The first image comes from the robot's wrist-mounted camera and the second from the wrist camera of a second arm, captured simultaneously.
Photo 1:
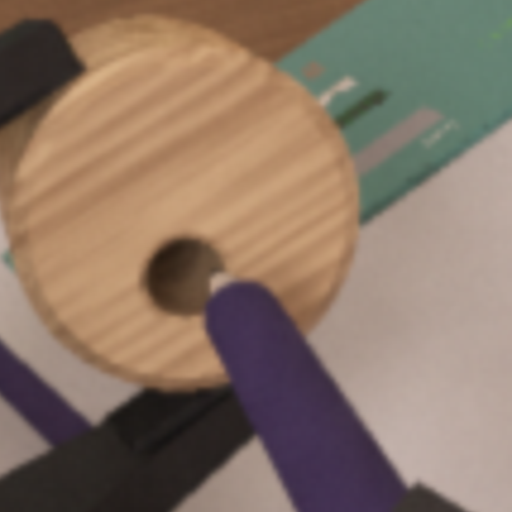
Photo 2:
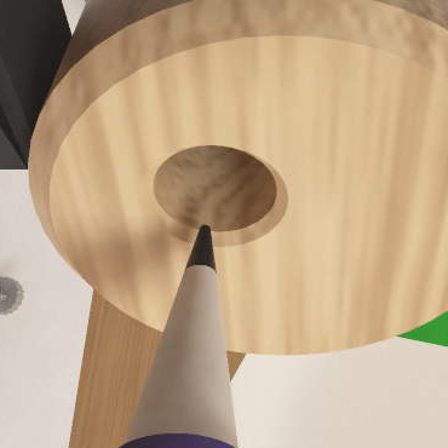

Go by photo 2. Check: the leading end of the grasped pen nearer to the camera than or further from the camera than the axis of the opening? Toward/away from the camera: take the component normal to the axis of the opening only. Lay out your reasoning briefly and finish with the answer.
Photo 2: leading end at [205, 228], opening at [214, 199]
Photo 1: leading end at [215, 271], opening at [187, 279]
Let g be the gap along the axis, d the offset away from photo 2's camera, and s the offset to the right in photo 2
s ≈ -0.5 mm
In photo 2 it looks 2.7 mm out along the axis: 0.73 g + 0.68 d = 2.7
In photo 1 it looks 3.7 mm across the axis (right is positive): 0.98 d + 0.17 s = 3.7
Solving: g = 0.1 mm, d = 3.9 mm
Final answer: Further

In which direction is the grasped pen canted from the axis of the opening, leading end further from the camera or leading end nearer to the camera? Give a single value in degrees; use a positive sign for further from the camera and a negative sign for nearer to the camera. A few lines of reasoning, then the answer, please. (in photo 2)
Leading end at [205, 228]
10 mm back along its center line: [195, 320]
If it were straight, that would be at [194, 322]
The difference has a component of 2.5 px nearer to the camera
At about 7.18 px/mm, that's 2.5 / 7.18 = 0.3 mm
Its back end leans asin(0.3 / 10) = 2° that way, so its leading end points further from the camera
Final answer: 2
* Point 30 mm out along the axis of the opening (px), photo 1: [231, 344]
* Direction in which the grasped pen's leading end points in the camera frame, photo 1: [0.00, -0.21, 0.98]
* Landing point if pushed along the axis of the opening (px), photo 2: [205, 227]
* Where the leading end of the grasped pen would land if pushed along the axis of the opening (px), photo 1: [215, 271]

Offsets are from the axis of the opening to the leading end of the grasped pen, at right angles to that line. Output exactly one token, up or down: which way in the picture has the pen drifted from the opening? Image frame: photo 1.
up

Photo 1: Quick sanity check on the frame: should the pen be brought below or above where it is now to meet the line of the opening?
Below
